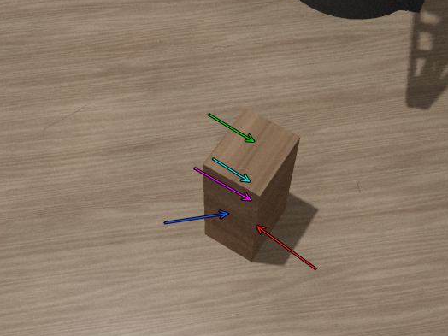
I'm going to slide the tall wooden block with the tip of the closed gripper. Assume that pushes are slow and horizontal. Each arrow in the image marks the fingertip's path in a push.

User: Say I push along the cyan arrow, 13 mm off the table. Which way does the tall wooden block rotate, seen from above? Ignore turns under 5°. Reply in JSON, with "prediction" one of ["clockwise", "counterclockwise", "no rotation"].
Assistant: {"prediction": "clockwise"}
